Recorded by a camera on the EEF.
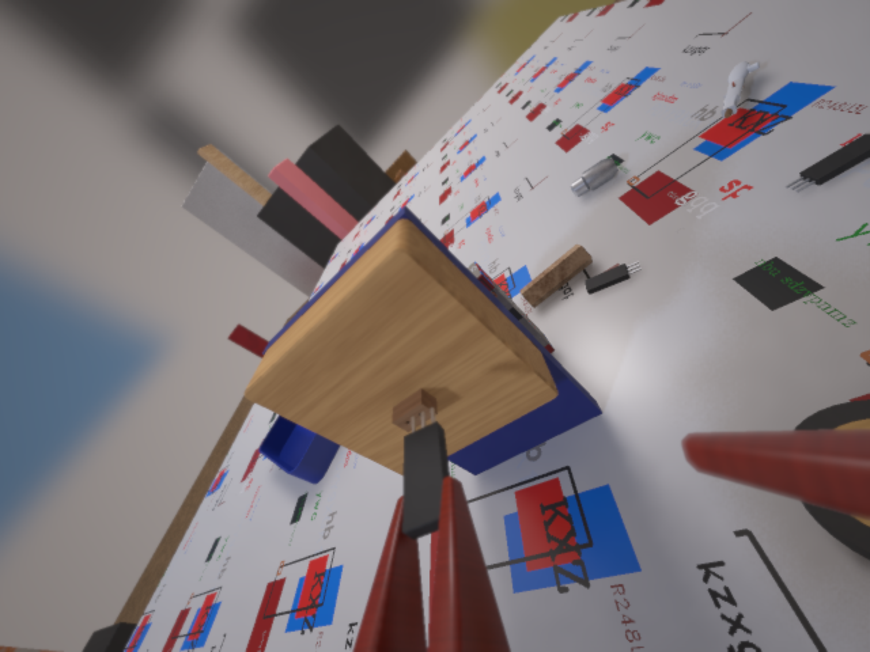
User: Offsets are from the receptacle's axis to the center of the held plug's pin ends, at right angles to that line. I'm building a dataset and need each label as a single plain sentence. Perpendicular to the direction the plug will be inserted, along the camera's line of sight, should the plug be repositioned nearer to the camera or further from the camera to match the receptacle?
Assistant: It should be repositioned further from the camera.
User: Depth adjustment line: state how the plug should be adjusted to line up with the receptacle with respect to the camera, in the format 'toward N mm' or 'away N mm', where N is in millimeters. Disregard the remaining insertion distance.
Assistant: away 18 mm
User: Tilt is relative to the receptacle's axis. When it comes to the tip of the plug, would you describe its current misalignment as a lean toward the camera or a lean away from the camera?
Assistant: Away
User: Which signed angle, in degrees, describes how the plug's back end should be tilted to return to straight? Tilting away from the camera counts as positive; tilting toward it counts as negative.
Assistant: +5°
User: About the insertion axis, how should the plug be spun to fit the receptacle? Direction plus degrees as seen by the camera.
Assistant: CCW 13°
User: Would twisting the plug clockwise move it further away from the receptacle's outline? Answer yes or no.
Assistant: Yes
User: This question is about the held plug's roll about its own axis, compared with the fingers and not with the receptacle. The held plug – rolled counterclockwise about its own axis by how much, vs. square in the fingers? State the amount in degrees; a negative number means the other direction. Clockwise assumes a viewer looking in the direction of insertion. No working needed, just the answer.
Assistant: -12
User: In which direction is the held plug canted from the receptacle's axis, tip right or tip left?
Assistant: left
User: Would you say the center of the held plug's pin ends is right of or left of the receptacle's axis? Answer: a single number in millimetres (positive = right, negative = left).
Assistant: 3
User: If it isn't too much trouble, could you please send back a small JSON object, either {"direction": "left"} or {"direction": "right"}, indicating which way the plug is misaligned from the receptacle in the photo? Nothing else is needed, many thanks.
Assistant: {"direction": "right"}
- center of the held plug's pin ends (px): (423, 413)
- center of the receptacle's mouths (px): (414, 418)
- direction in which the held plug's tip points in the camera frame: [-0.07, -0.53, 0.85]
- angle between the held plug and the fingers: 10 degrees
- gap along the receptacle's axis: 12 mm
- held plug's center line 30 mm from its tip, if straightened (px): (424, 512)
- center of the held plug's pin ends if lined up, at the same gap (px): (414, 446)
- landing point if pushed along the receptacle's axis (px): (422, 385)
